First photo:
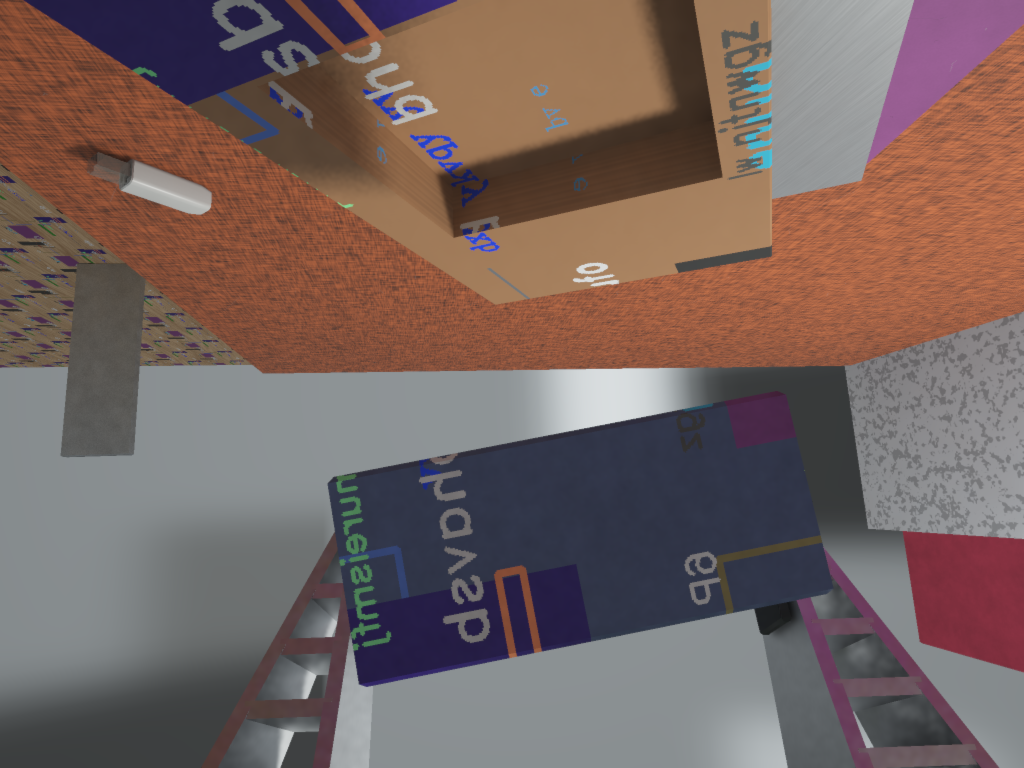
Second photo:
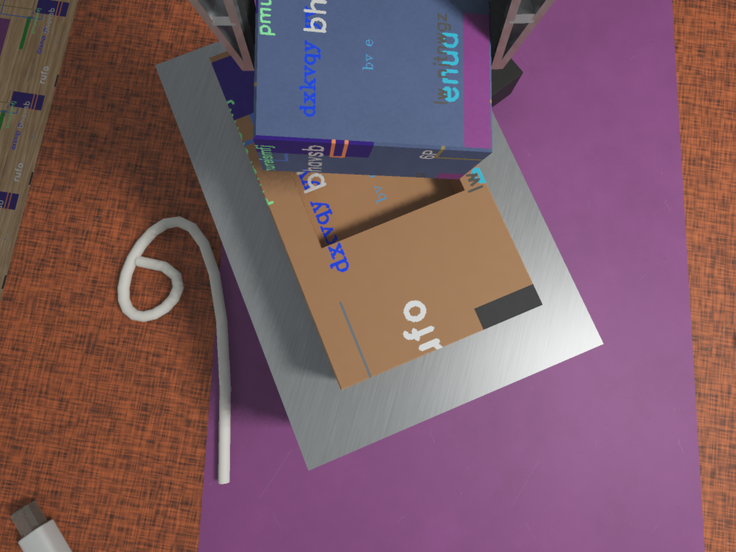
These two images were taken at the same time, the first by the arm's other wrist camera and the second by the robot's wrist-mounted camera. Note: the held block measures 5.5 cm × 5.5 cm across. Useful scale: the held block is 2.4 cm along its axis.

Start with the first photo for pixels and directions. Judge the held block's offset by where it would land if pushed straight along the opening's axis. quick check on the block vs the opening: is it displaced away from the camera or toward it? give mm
away from the camera, 1.7 mm

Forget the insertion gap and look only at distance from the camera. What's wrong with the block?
Too far from the camera.

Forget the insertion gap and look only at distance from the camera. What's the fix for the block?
Move it toward the camera.

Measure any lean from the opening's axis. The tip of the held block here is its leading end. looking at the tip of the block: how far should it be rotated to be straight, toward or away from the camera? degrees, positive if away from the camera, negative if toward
+4°

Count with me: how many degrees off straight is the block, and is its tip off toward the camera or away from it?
4 degrees, toward the camera.

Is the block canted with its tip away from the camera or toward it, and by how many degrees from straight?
Tip toward the camera, 4°

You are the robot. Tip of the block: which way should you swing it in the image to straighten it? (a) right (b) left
a

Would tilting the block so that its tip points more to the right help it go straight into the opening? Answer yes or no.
yes

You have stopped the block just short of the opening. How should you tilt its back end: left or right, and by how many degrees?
Left, 8°
